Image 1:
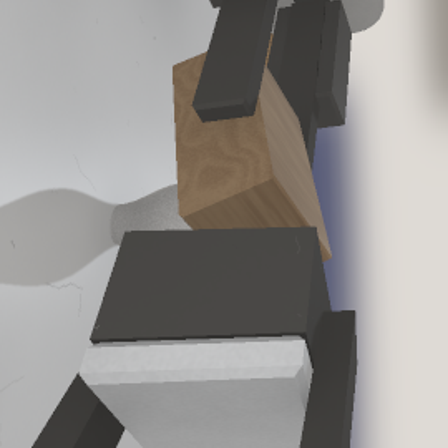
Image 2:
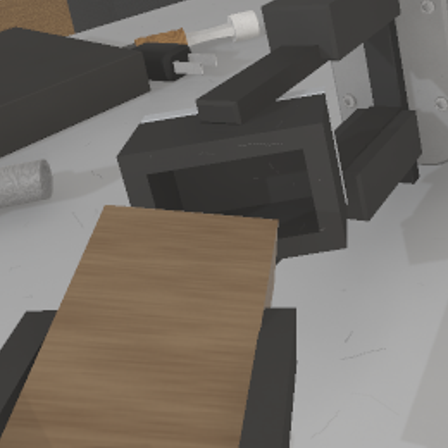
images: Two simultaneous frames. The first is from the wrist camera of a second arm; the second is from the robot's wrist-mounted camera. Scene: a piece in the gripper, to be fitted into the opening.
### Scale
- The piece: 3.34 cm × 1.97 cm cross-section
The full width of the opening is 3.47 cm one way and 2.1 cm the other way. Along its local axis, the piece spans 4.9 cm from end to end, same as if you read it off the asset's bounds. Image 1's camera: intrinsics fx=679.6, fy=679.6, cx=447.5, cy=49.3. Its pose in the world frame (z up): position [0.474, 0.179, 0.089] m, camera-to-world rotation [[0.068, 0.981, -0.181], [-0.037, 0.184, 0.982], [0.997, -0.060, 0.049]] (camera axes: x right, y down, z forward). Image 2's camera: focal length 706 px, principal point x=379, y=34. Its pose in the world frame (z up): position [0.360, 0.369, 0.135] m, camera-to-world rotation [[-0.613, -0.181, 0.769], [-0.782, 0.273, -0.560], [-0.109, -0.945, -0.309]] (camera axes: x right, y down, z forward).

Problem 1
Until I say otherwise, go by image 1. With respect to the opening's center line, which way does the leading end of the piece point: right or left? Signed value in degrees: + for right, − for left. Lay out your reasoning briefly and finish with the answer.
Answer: Leading end at x=262, y=239
30 mm back along its center line: x=247, y=141
If it were straight, that would be at x=280, y=129
The difference has a component of 30.8 px left
At about 4.21 px/mm, that's 30.8 / 4.21 = 7.3 mm
Its tail end leans asin(7.3 / 30) = 14° that way, so its leading end points right
So: +14
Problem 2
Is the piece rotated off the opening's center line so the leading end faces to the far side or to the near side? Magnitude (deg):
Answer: 9 deg to the near side
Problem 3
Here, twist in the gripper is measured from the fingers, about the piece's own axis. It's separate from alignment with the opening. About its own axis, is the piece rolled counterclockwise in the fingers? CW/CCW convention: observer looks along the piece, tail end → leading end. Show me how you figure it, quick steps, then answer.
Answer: Across its leading end, its midline runs from x=220, y=258 to x=303, y=221
Square in the fingers, that would run from x=219, y=256 to x=304, y=223
So it's rolled about 5° clockwise
So: no
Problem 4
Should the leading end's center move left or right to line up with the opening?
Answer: left
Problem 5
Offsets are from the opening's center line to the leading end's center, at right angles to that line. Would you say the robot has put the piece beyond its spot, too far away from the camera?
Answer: Yes
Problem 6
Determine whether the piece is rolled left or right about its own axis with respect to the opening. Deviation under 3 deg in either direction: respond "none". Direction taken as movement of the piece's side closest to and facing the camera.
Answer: left
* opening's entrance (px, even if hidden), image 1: x=244, y=292
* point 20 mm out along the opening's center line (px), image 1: x=260, y=202
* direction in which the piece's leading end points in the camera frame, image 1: [0.32, 0.60, -0.73]
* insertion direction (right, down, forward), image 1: [0.05, 0.70, -0.72]
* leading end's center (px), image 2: x=193, y=244
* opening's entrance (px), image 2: x=234, y=203
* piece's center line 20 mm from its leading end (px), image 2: x=168, y=332
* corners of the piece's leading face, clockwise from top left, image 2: x=108, y=204, x=275, y=219, x=272, y=280, x=116, y=267
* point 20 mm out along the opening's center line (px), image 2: x=219, y=255
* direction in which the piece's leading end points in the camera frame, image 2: [0.01, -0.54, 0.84]
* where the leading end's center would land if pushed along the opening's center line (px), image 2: x=207, y=207
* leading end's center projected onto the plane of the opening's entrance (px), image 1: x=251, y=306
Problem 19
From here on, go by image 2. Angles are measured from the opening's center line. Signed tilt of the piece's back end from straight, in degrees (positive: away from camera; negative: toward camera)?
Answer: +17°
